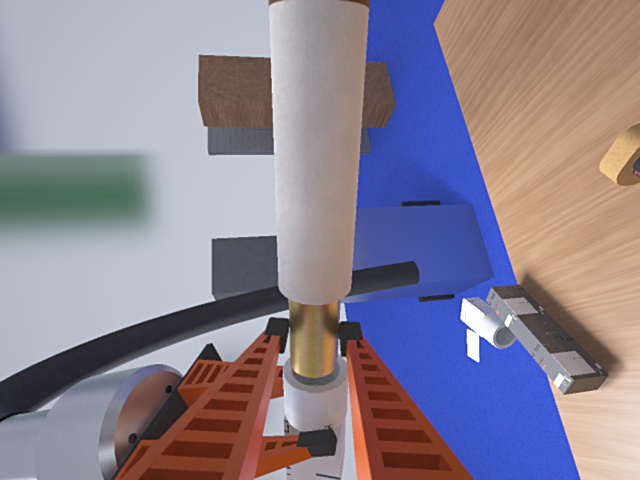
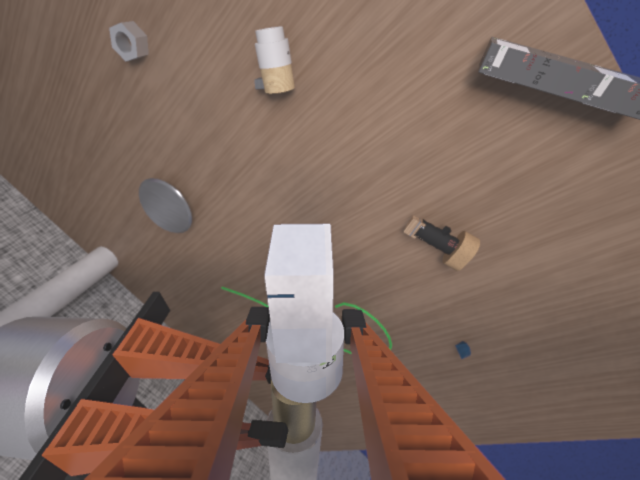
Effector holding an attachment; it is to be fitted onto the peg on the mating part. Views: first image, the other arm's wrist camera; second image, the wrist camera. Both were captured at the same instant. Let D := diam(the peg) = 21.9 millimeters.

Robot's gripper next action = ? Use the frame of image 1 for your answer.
Tilt the attachment's back end 4° to the far side, pivoting on its leading end. Move the attachment 1 mm left and 5 mm to the near side. Then slide it straight on.
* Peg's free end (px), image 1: (313, 362)
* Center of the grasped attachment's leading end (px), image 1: (315, 368)
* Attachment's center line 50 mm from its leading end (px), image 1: (316, 444)
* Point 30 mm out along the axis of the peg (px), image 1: (313, 409)
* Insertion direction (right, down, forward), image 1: [0.02, -0.91, -0.41]
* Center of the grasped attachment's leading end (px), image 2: (306, 369)
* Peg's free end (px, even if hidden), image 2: (294, 379)
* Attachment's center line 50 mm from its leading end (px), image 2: (302, 285)
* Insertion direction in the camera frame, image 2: [-0.05, 0.80, 0.60]
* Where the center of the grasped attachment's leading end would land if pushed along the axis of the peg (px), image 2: (306, 379)
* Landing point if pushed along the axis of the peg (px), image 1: (315, 355)
